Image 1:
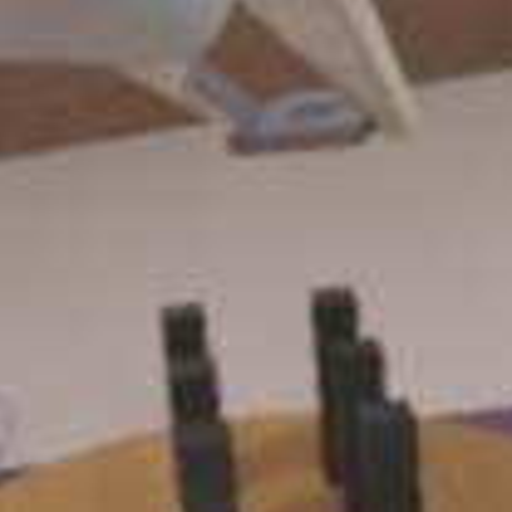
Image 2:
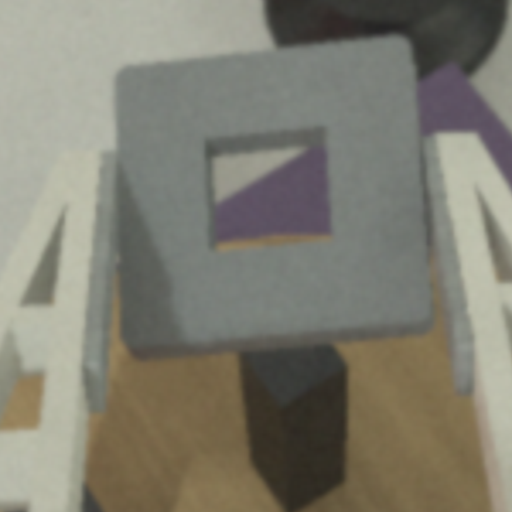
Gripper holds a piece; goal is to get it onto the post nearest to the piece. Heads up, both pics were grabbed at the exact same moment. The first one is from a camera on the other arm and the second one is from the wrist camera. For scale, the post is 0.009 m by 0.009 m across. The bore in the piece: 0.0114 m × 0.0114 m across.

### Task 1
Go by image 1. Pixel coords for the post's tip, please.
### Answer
(333, 294)

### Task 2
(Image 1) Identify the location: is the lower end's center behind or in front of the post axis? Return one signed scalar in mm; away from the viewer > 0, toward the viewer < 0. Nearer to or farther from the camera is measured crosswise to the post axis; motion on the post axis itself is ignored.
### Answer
2

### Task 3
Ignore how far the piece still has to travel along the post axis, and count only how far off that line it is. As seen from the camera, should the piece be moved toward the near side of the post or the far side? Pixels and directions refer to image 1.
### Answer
near

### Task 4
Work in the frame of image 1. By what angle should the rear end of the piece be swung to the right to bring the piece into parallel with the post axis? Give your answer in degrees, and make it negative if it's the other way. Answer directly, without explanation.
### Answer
8

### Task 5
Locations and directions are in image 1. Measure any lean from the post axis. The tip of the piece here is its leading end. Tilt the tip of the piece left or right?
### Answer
Left

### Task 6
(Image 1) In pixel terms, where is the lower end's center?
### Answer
(320, 130)

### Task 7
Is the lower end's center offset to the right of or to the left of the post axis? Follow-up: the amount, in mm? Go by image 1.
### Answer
0 mm

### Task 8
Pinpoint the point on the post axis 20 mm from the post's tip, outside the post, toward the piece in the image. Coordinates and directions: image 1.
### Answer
(327, 202)

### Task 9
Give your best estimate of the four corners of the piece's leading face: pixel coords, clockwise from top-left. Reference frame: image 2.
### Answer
(124, 86), (413, 54), (437, 335), (129, 363)

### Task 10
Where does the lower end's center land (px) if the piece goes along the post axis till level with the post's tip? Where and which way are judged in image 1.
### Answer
(331, 292)

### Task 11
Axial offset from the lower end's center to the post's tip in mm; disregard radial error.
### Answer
35 mm

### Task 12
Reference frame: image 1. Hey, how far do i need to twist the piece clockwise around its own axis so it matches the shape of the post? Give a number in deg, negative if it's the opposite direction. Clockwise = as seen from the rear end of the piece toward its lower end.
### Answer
-31

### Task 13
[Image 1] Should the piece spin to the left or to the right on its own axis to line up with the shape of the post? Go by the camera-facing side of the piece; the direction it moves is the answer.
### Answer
Right

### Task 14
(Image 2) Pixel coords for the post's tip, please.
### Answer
(292, 354)

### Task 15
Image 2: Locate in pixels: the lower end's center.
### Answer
(274, 206)

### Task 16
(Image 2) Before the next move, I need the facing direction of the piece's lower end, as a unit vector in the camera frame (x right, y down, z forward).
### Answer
[0.15, 0.37, 0.92]

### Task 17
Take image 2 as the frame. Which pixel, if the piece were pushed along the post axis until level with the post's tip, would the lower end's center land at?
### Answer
(283, 343)

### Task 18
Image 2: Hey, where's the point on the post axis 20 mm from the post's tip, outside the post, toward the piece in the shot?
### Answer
(288, 281)

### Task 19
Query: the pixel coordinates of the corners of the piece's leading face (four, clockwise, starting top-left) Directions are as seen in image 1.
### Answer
(227, 157), (285, 115), (410, 103), (359, 147)
